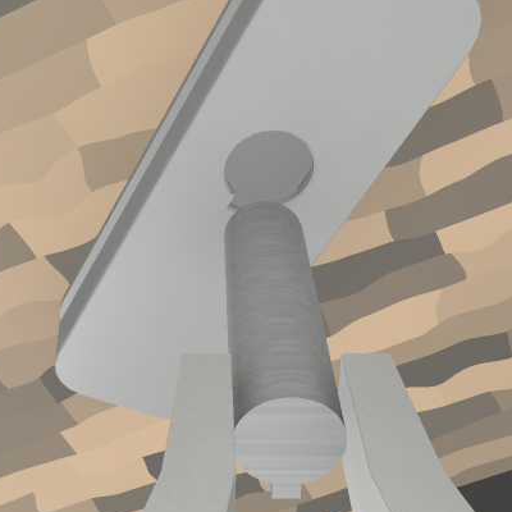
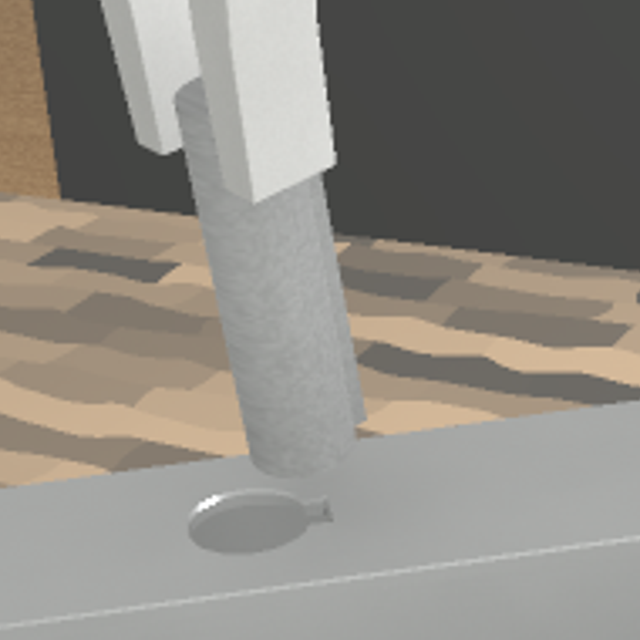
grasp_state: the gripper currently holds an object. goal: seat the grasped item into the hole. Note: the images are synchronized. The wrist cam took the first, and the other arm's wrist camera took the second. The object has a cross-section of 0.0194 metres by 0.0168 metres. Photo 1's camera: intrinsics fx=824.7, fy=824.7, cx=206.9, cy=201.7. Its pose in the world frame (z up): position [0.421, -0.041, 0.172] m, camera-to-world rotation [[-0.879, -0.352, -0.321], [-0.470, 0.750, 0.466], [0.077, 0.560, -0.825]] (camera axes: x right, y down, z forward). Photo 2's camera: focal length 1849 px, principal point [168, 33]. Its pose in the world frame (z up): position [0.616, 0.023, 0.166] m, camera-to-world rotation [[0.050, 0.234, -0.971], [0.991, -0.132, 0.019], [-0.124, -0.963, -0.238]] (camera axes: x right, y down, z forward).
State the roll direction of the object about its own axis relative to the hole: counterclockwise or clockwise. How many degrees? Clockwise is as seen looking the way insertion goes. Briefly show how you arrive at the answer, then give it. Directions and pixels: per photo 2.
Across its tip, its midline runs from [252, 473] to [351, 418]
Matched to the hole, that would run from [241, 458] to [363, 433]
So it's rolled about 28° counterclockwise
Final answer: 28° counterclockwise
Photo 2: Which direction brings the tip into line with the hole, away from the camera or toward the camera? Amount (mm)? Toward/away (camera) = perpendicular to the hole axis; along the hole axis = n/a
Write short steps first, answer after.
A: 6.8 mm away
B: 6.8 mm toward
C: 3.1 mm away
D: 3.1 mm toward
Photo 2: tip at [302, 445], hole at [248, 520]
Photo 1: tip at [263, 236], hole at [270, 171]
Let g be the gap along the axis, d the offset away from photo 2's camera, and s the offset to the right in photo 2
s ≈ 9.8 mm
In photo 2 it looks 10.1 mm out along the axis: 0.88 g + 0.48 d - 0.01 s = 10.1
In photo 1 it looks -4.9 mm across the axis (right is positive): 0.7 d - 0.72 s = -4.9
Solving: g = 9.9 mm, d = 3.1 mm
Final answer: D
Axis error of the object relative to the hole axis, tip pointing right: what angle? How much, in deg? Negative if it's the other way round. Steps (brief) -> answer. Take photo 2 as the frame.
Tip at [302, 445]
30 mm back along its center line: [269, 279]
If it were straight, that would be at [281, 266]
The difference has a component of 14.5 px left
At about 6.63 px/mm, that's 14.5 / 6.63 = 2.2 mm
Its tail end leans asin(2.2 / 30) = 4° that way, so its tip points right
Final answer: 4
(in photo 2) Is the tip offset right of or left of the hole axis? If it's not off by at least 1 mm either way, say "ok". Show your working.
Tip at [302, 445], hole at [248, 520]
Gap along the axis ≈ 10.0 mm
Pushed straight in, it lands at [309, 503]
Its miss has a component of 62.4 px right
Scale that way ≈ 6.39 px/mm
Offset = 62.4 / 6.39 = 9.8 mm
Final answer: right
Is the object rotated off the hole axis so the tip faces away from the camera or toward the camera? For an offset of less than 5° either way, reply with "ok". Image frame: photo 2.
away
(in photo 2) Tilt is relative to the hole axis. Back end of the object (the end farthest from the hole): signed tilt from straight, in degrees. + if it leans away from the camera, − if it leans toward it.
-8°
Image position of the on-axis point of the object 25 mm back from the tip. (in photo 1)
[271, 302]
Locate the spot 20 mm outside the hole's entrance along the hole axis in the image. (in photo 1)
[284, 225]
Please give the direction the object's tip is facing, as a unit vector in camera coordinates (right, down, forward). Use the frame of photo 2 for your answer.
[0.19, 0.91, 0.36]
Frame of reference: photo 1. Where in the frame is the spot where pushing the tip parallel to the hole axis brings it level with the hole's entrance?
[257, 209]
